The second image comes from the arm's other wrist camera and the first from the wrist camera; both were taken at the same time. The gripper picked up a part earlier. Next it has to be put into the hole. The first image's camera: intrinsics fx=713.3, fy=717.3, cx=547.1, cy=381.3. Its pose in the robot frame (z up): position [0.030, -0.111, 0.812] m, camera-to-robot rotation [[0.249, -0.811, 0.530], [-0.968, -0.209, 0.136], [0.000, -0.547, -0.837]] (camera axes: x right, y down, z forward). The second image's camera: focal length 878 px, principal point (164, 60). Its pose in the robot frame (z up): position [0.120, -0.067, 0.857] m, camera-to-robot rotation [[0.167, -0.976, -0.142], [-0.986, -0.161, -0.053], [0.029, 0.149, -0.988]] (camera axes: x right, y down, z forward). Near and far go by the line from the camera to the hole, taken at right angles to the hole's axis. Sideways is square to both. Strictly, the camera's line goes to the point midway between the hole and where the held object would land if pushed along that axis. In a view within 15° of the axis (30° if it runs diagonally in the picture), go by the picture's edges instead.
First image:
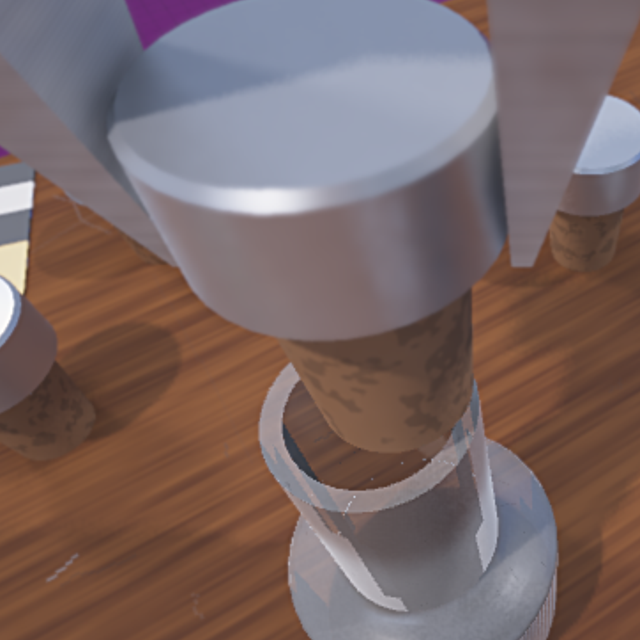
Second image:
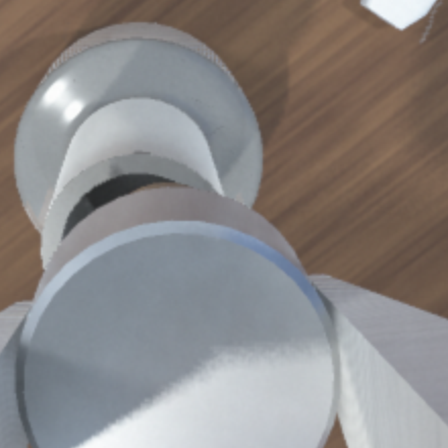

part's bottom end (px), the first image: (397, 387)
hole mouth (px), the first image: (370, 410)
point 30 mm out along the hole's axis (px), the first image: (309, 258)
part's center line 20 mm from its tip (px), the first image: (367, 279)
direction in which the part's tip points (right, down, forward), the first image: [0.00, 0.60, 0.80]
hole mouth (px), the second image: (138, 248)
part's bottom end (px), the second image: (167, 248)
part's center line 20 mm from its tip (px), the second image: (171, 296)
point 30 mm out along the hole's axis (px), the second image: (138, 338)
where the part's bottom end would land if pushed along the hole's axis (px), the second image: (166, 238)
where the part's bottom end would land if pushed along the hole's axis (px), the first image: (403, 403)
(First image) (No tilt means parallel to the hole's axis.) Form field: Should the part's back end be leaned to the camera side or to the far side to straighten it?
The back end should be leaned 3° to the camera side.
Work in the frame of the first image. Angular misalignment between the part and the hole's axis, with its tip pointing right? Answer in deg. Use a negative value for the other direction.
-1
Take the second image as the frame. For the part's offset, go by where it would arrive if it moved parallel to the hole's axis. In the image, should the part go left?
Yes
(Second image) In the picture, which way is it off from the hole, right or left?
right
